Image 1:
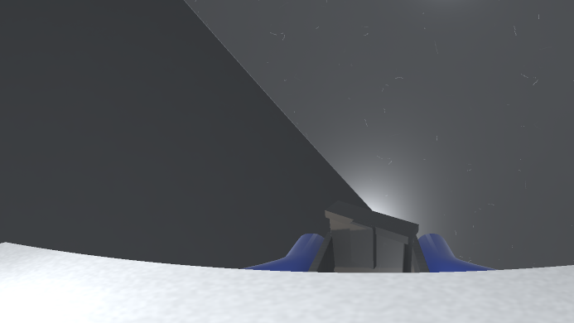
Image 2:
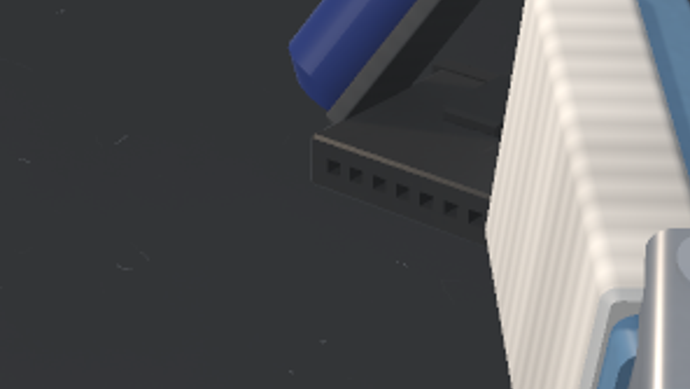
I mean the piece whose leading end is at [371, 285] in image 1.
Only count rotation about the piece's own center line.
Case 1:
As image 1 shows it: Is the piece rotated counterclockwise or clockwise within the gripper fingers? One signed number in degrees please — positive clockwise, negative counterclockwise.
30
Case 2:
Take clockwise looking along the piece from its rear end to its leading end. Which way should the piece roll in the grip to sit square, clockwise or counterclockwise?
counterclockwise
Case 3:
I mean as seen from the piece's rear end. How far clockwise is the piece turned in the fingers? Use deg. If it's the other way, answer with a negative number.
30
